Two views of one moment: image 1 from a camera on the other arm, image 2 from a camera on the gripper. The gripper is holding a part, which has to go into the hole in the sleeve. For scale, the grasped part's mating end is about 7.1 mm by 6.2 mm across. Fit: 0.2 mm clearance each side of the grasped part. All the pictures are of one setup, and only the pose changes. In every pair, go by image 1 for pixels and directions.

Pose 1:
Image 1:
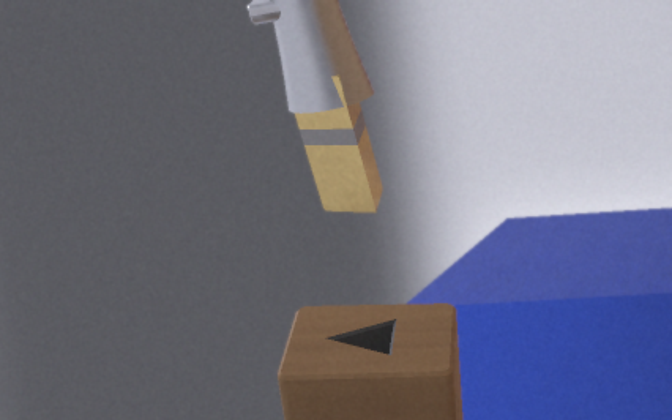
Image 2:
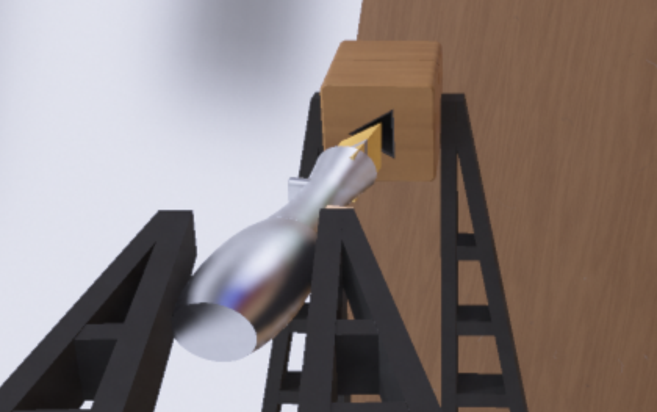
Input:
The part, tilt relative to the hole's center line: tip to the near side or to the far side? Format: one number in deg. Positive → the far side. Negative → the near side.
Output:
-3

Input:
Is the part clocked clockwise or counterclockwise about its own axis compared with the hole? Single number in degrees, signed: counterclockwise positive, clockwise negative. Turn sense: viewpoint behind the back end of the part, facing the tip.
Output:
-1

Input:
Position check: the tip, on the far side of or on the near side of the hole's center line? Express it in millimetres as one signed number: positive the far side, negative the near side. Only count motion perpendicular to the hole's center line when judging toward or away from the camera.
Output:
3.9

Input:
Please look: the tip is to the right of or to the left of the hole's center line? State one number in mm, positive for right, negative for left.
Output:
0.5
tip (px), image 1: (361, 204)
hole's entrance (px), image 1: (371, 337)
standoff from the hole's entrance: 13.9 mm

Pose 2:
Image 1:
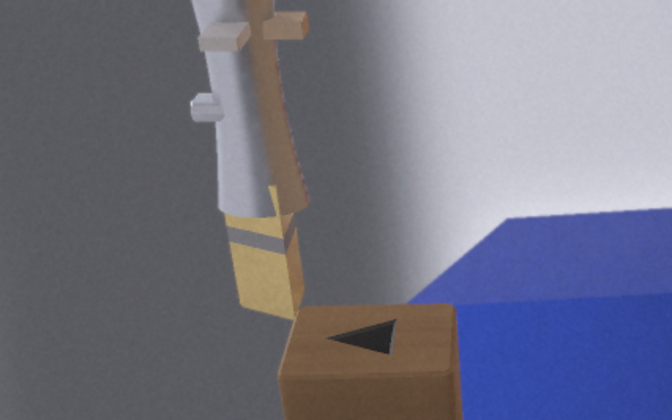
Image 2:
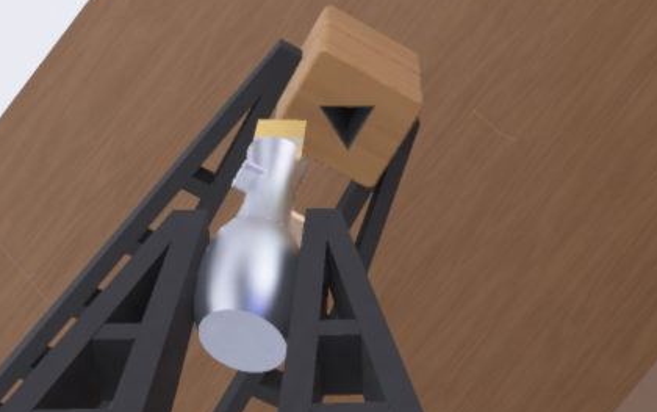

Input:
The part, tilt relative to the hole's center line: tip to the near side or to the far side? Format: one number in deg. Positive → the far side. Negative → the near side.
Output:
0

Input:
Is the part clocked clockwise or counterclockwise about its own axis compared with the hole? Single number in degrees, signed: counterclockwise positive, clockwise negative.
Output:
-1

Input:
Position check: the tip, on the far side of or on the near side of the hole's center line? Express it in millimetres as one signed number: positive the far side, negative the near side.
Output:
-2.8

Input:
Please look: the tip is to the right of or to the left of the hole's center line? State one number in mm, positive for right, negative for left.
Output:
-9.1
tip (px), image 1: (280, 306)
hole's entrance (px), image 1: (371, 337)
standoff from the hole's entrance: 6.1 mm

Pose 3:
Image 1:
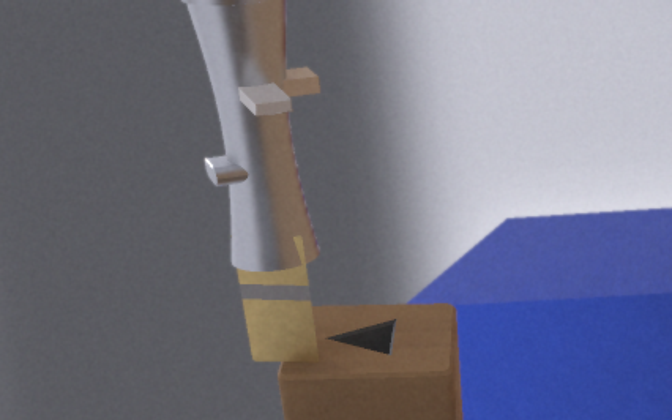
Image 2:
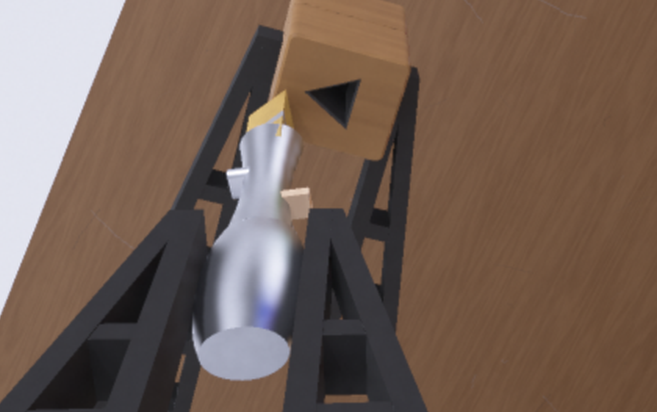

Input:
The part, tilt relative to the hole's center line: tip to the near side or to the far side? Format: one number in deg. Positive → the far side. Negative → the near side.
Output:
0

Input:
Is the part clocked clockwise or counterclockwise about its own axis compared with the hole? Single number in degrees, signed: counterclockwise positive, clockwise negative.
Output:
24

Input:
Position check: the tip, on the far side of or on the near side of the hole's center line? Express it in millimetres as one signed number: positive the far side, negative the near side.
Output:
-2.7

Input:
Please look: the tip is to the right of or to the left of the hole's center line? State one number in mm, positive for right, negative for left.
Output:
-8.8
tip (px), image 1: (290, 353)
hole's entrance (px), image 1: (371, 337)
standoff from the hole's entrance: 0.4 mm

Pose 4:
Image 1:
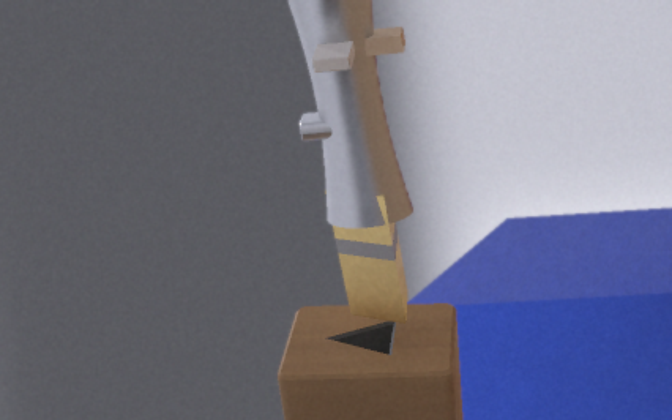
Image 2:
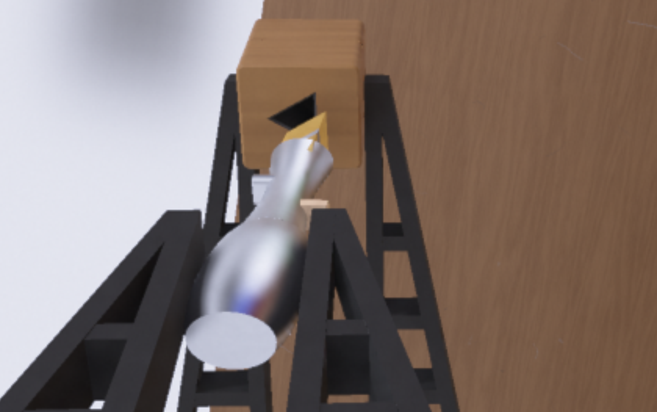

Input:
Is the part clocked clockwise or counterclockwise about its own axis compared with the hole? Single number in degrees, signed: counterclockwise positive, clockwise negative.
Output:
1

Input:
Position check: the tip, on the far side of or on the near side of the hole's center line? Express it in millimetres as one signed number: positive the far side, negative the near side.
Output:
-1.1

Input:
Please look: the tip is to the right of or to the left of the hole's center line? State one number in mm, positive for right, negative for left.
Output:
2.2
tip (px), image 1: (388, 311)
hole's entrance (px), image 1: (371, 337)
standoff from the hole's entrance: 3.5 mm

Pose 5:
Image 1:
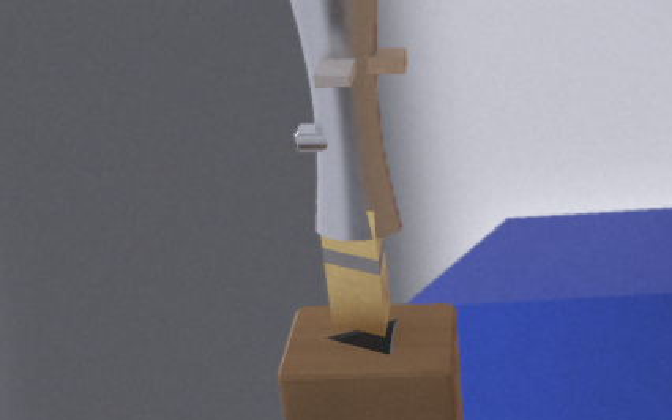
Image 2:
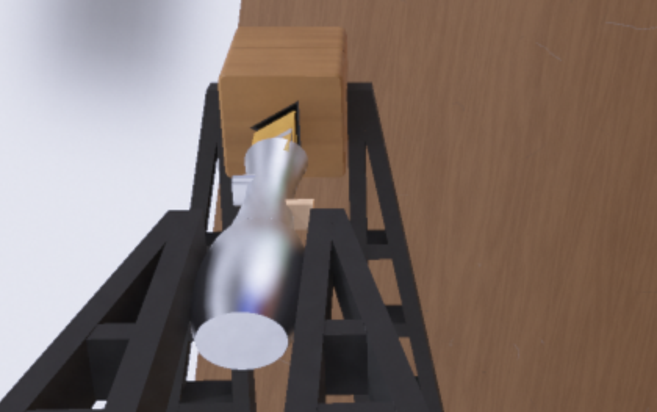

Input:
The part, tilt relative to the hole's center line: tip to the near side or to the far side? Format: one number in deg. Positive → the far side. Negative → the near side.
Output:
0

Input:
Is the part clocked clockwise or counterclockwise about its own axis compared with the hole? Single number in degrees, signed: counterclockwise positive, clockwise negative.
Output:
0

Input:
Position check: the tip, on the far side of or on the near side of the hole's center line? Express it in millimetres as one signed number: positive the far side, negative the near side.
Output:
0.0

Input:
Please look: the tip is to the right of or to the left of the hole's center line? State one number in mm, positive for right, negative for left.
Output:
0.0
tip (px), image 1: (369, 323)
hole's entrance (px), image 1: (371, 337)
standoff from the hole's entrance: 1.7 mm

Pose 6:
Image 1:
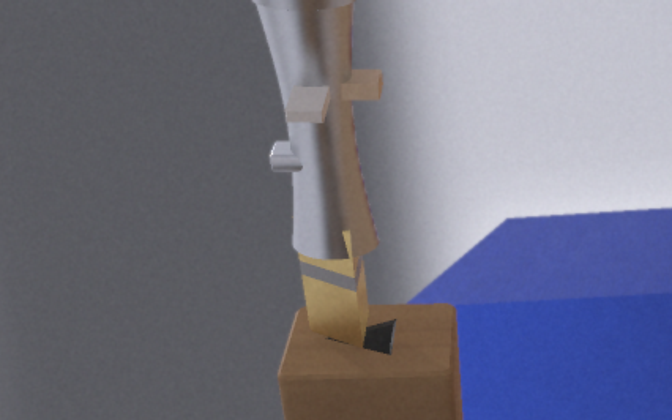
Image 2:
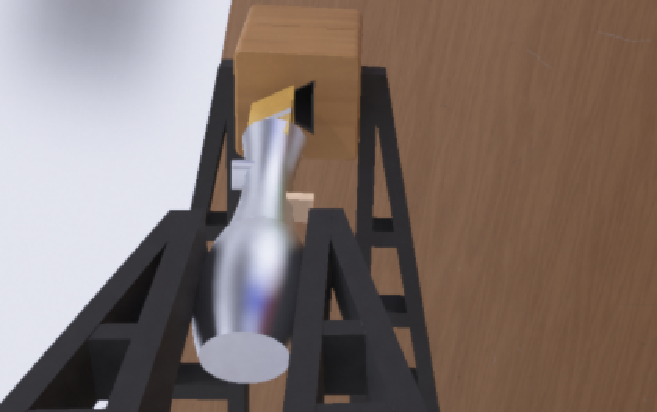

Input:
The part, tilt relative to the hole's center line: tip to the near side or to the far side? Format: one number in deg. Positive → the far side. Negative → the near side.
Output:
7

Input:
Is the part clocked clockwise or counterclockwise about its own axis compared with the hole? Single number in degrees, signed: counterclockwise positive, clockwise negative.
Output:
-1

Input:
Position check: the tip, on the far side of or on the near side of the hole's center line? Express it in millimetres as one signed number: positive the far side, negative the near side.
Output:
0.8

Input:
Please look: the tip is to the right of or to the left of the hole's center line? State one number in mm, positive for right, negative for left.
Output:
-2.5
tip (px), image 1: (347, 331)
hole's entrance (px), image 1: (371, 337)
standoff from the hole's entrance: 0.6 mm
